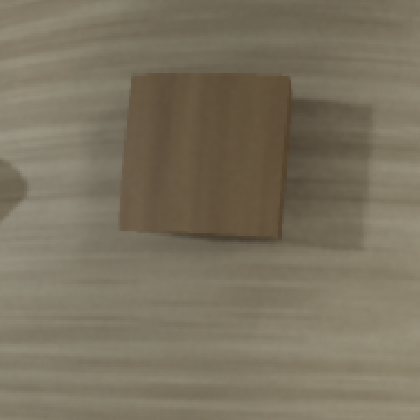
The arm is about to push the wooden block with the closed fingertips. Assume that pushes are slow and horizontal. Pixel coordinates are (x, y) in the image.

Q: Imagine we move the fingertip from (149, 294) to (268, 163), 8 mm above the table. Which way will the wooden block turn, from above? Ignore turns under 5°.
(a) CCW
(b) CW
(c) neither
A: a
